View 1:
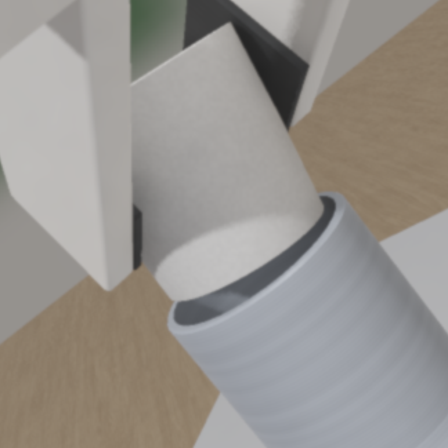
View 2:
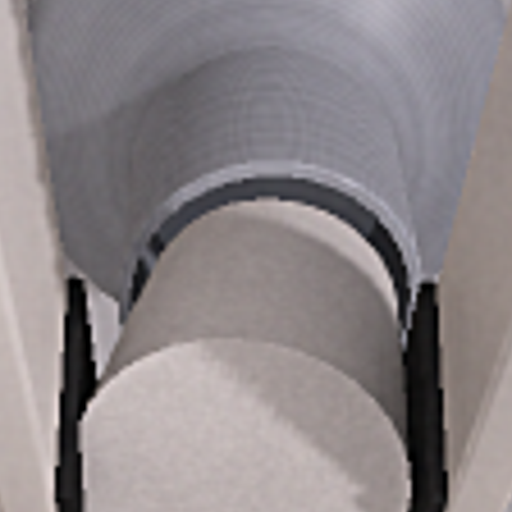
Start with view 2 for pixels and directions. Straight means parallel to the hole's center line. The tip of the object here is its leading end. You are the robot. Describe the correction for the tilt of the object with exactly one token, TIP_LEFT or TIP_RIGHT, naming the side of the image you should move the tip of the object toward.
TIP_LEFT

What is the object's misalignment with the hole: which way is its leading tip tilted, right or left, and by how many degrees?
Right, 7 degrees
